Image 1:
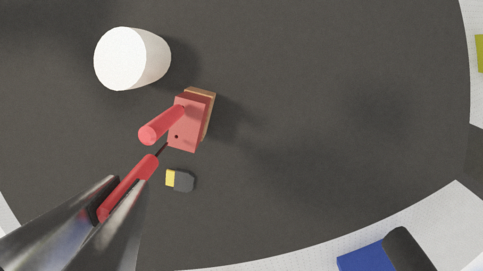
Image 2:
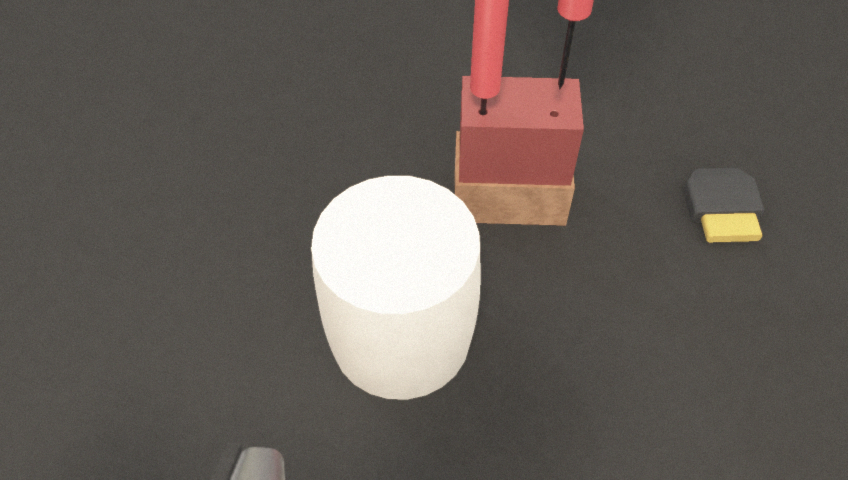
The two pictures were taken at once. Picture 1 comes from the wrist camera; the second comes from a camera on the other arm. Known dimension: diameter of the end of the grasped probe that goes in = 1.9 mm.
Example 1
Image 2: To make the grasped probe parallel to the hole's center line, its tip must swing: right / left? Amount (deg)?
0.0°

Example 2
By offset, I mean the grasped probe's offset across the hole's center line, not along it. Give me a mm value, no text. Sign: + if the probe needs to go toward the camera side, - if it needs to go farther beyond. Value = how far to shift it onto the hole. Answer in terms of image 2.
-2.2

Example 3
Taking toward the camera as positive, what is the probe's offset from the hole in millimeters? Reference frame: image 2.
2.2 mm
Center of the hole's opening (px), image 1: [176, 136]
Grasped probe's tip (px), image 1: [168, 142]
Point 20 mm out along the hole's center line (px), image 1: [167, 146]
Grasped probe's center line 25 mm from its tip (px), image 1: [155, 157]
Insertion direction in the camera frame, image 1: [0.01, -0.33, 0.94]
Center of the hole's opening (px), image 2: [554, 113]
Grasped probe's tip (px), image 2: [559, 89]
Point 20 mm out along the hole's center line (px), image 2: [562, 67]
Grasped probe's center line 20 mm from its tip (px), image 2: [568, 40]
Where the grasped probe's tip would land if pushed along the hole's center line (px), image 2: [554, 118]
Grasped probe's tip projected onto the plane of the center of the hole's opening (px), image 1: [173, 135]

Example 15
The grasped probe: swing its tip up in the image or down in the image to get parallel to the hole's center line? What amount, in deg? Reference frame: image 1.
0.0°
